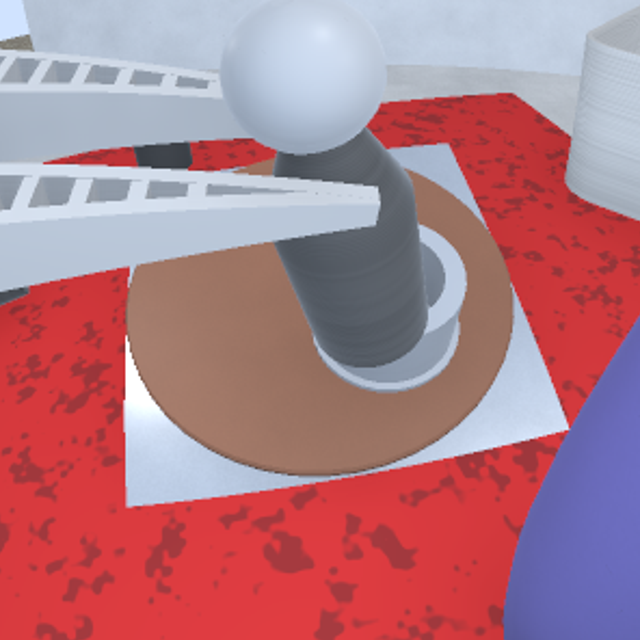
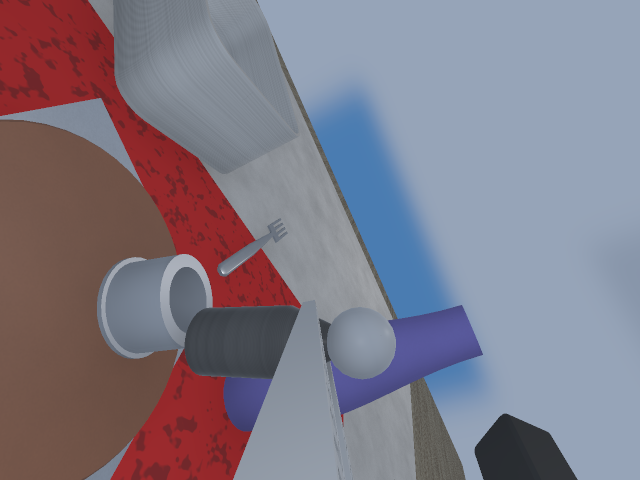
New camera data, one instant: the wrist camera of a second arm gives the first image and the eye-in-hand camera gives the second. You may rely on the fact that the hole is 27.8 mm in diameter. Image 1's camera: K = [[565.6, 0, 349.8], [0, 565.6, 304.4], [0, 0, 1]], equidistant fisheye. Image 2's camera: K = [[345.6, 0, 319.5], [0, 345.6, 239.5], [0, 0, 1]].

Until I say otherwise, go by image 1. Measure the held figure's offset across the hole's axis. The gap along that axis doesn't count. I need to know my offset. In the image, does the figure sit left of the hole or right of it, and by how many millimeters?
Left of it, 4 mm
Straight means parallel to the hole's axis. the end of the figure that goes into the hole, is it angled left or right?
right
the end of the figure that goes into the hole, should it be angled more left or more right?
left
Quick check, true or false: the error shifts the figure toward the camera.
True
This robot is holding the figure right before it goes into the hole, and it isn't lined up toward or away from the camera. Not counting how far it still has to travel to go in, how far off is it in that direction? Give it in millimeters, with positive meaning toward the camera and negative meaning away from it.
+17 mm
